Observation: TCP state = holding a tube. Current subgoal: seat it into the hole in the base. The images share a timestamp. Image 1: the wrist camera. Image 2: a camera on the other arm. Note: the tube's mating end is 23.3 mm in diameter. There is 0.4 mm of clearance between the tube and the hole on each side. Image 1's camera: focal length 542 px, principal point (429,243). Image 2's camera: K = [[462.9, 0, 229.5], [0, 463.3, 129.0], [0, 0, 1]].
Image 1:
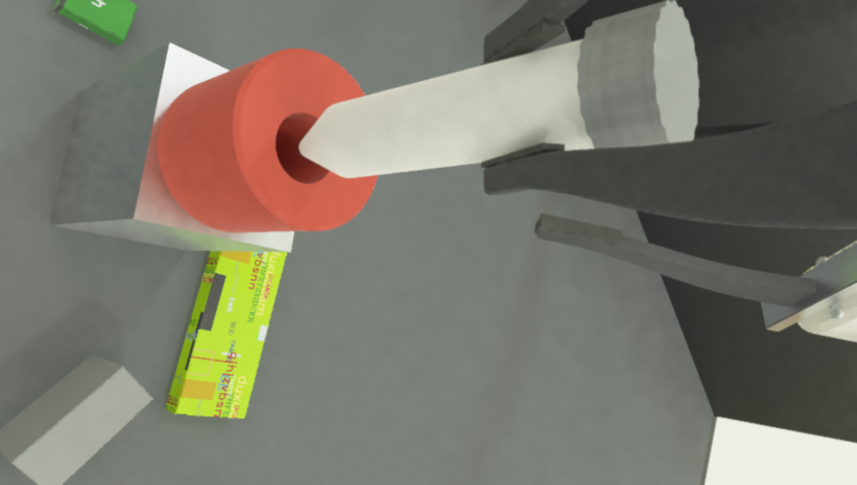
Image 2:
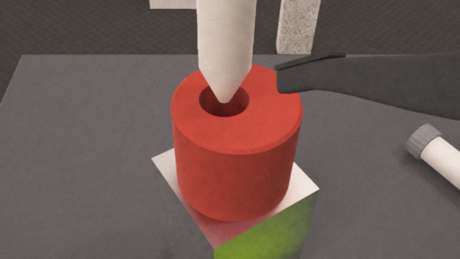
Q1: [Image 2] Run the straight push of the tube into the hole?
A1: Yes. It's lined up and straight, so push it straight in.
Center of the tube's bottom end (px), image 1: (306,148)
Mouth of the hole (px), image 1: (306,148)
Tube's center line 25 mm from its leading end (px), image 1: (355,139)
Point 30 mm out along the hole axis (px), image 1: (366,137)
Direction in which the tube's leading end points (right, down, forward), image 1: [-0.76, 0.00, 0.65]
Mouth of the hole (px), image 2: (224,99)
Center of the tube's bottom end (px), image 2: (224,98)
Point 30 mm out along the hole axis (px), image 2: (225,47)
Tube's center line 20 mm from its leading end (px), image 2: (224,65)
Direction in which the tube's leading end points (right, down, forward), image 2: [-0.03, 0.69, 0.73]
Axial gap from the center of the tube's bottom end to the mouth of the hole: 0 mm
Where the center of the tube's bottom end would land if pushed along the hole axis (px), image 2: (224,99)
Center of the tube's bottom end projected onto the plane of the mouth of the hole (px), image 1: (306,148)
